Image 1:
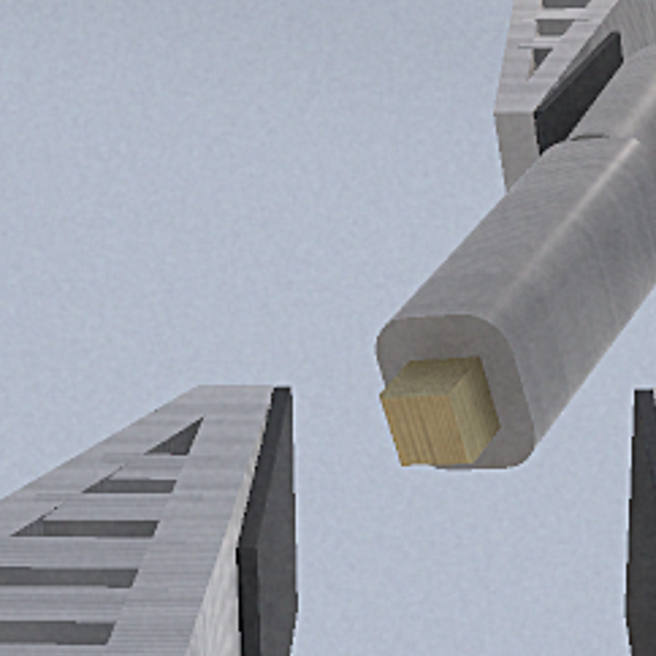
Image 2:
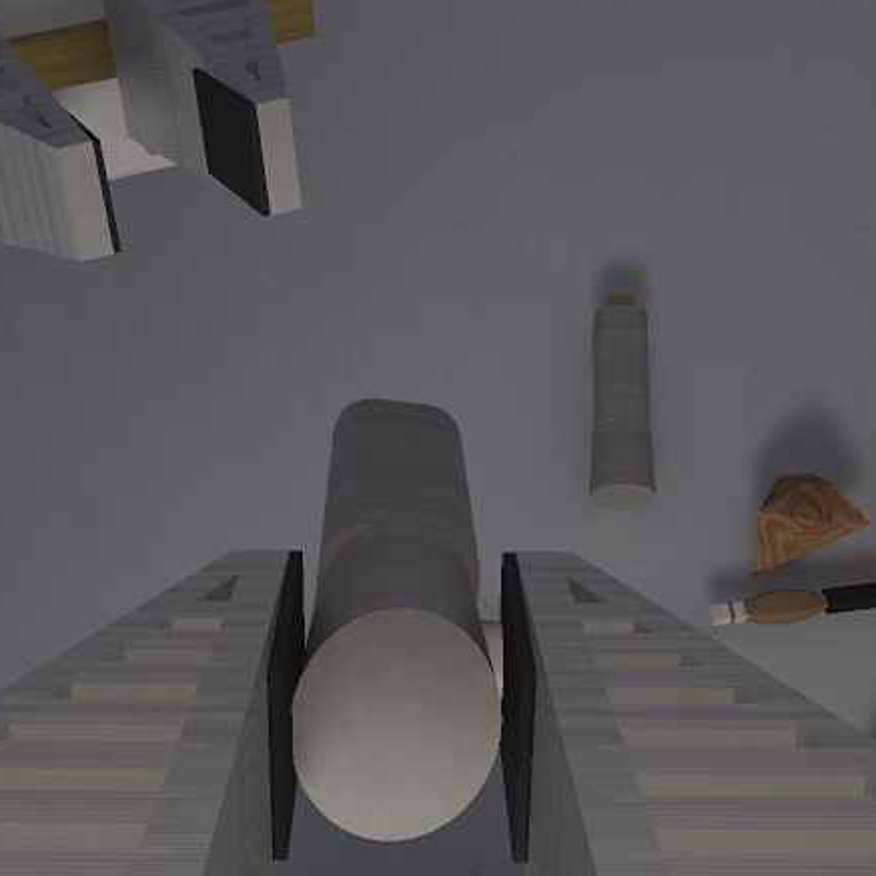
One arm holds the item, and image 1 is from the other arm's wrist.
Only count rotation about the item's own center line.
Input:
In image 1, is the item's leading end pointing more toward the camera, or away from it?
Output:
toward
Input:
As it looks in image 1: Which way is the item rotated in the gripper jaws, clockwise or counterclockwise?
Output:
counterclockwise
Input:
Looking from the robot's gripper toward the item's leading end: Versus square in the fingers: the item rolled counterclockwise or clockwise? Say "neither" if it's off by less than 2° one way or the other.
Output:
clockwise
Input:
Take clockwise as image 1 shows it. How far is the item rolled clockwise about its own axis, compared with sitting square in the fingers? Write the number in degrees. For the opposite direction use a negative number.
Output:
-7
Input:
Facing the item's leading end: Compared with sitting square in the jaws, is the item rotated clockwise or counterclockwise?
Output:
counterclockwise
